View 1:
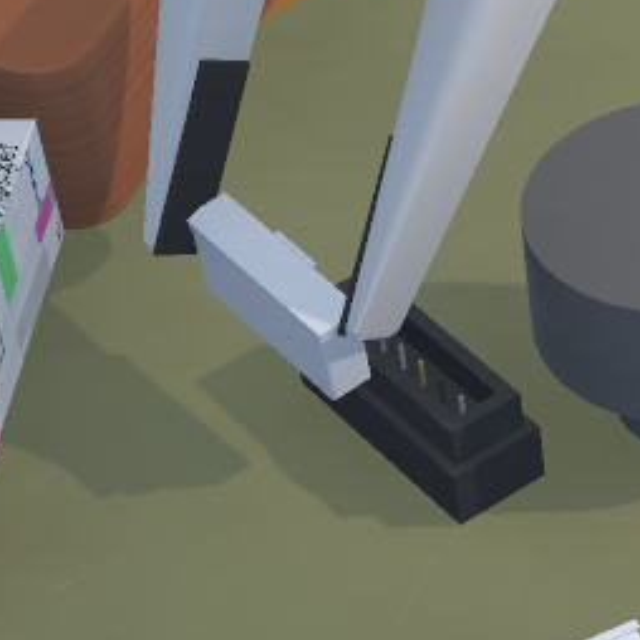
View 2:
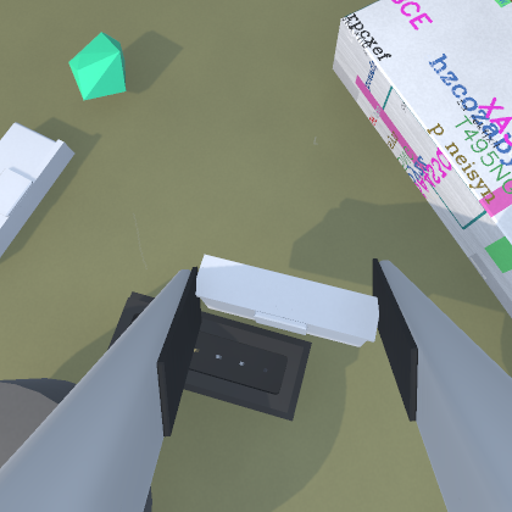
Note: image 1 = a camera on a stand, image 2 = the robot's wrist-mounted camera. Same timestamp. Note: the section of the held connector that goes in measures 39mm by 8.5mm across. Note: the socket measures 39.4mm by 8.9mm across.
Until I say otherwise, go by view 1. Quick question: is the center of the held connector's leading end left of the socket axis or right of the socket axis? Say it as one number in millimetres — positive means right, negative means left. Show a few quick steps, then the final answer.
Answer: Leading end at (288, 332), socket at (409, 347)
Gap along the axis ≈ 1.6 mm
Pushed straight in, it lands at (289, 338)
Its miss has a component of 117.1 px left
Scale that way ≈ 5.65 px/mm
Offset = 117.1 / 5.65 = 20.7 mm
So: -20.7
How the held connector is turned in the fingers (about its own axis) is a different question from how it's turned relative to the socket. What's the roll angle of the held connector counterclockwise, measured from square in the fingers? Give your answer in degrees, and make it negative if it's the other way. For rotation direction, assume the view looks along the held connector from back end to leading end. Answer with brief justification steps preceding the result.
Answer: Across its leading end, its midline runs from (268, 344) to (307, 319)
Square in the fingers, that would run from (273, 347) to (302, 316)
So it's rolled about 17° clockwise
So: -17
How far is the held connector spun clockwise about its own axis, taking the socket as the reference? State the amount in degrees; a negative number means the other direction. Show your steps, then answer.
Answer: Across its leading end, its midline runs from (268, 344) to (307, 319)
Matched to the socket, that would run from (268, 344) to (307, 320)
So it's rolled about 1° counterclockwise
So: -1
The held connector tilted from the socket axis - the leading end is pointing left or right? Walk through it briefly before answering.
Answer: Leading end at (288, 332)
10 mm back along its center line: (278, 292)
If it were straight, that would be at (280, 289)
The difference has a component of 2.2 px left
At about 5.73 px/mm, that's 2.2 / 5.73 = 0.4 mm
Its back end leans asin(0.4 / 10) = 2° that way, so its leading end points right
So: Right
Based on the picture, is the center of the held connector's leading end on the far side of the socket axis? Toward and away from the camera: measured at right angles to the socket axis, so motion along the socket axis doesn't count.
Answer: Yes
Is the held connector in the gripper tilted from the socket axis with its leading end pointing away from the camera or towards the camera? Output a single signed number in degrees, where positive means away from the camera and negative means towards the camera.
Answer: 4
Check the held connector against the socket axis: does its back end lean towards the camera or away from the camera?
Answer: Towards
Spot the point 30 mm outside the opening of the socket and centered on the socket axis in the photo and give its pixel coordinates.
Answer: (390, 216)
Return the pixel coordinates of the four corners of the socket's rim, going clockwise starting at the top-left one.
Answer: (325, 303), (365, 281), (496, 392), (455, 416)
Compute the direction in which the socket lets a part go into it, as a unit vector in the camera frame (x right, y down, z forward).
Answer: [0.06, 0.68, 0.73]
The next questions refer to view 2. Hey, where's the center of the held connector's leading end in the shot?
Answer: (287, 310)
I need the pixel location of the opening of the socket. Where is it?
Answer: (205, 353)
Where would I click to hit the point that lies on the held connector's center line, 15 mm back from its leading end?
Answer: (286, 298)
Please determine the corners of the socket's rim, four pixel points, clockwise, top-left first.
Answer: (134, 312), (288, 356), (278, 395), (120, 349)
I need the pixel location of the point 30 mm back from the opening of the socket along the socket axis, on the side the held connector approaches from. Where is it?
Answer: (183, 349)
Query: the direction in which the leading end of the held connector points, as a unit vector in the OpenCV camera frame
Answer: [-0.03, 0.45, 0.89]
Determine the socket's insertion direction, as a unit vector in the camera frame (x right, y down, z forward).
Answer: [-0.05, 0.38, 0.92]
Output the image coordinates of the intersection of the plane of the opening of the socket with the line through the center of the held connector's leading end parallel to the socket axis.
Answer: (287, 310)
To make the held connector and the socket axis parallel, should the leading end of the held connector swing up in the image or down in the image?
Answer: Up
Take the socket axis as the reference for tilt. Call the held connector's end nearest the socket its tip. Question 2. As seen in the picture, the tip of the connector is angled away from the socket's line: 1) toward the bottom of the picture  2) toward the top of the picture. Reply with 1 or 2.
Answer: 1
